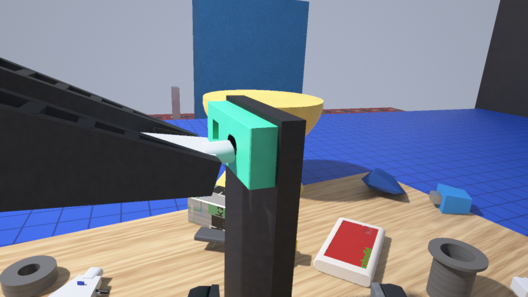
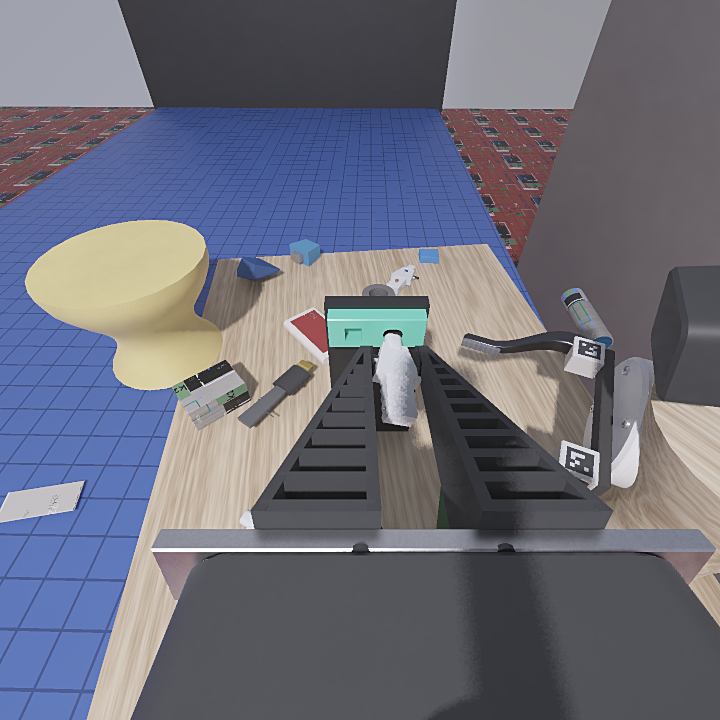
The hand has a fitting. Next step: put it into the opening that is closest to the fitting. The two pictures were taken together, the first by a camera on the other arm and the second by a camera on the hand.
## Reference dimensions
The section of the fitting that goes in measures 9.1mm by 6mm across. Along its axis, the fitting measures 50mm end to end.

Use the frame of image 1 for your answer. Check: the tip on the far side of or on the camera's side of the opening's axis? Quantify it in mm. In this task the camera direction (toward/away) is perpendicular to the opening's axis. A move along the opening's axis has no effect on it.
far side, 0.6 mm

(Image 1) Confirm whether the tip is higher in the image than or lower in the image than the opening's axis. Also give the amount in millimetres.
lower, 1.8 mm

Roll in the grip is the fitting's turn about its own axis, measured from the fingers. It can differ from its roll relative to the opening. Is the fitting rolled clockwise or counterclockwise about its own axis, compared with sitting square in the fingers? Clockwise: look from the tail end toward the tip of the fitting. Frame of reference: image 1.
clockwise

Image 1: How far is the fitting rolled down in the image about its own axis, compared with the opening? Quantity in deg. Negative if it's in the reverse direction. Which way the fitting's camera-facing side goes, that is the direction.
+18

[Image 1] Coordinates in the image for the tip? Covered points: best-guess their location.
(230, 150)

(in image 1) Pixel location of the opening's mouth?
(231, 145)

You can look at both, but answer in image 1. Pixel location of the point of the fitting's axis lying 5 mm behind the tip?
(216, 152)

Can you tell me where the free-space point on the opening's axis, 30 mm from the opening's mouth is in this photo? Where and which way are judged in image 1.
(138, 152)

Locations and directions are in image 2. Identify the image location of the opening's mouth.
(392, 334)

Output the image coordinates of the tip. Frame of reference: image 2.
(392, 337)

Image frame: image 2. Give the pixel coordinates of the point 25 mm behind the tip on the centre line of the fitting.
(396, 374)

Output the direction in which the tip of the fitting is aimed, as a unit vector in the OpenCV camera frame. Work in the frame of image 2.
[-0.01, -0.75, 0.66]

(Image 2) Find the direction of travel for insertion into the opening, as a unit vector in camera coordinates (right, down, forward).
[0.00, -0.73, 0.69]

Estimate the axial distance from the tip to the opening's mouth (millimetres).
0.3 mm

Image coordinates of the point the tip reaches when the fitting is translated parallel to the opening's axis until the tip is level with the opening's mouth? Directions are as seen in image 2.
(392, 337)

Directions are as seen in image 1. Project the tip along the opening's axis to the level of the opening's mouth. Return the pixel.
(231, 150)
